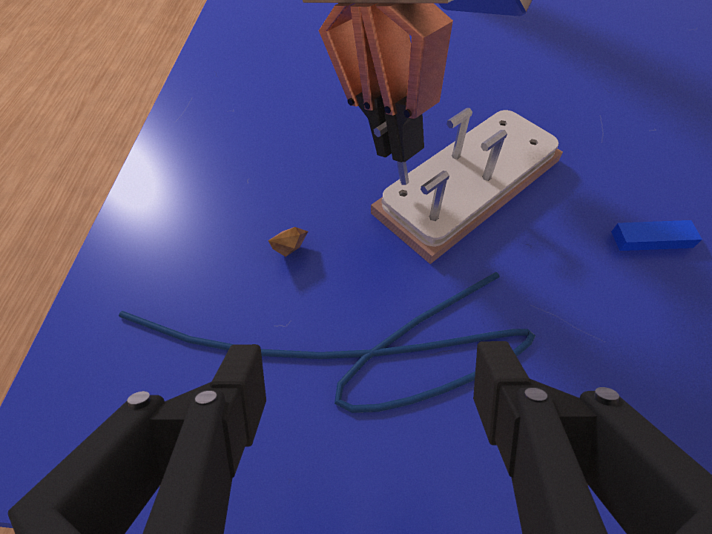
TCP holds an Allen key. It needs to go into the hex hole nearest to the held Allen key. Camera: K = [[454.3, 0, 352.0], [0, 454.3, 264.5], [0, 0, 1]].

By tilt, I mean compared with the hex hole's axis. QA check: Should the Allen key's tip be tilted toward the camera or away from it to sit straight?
The tip should be tilted 13° away from the camera.
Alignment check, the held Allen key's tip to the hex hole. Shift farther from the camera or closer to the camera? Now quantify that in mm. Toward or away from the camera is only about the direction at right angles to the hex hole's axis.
farther, 0.8 mm
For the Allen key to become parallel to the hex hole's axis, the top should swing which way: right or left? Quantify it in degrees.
right, 13°
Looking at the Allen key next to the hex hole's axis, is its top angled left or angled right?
left
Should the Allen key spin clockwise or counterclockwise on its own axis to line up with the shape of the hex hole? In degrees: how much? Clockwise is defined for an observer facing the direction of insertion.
Hard to tell from this view: probably between 32° clockwise and 3° counterclockwise. A closer look or another angle would help.
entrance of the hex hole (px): (403,193)
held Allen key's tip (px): (404,183)
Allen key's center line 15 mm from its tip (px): (401,164)
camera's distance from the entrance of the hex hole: 33.1 cm
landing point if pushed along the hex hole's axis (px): (403,194)
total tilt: 19°
